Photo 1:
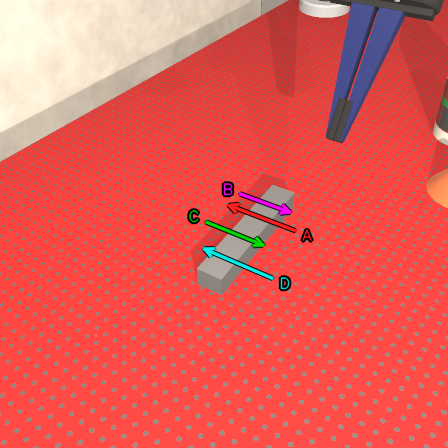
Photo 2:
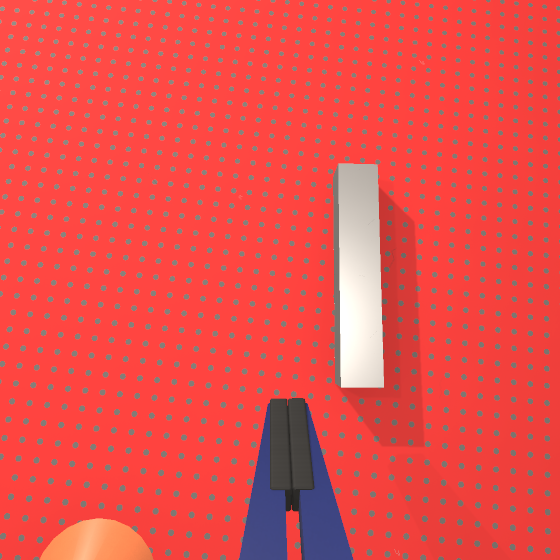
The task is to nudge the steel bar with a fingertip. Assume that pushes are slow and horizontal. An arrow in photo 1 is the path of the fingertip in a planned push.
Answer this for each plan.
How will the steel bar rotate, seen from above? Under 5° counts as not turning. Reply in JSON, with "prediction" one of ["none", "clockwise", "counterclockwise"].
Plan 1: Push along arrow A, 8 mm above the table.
{"prediction": "counterclockwise"}
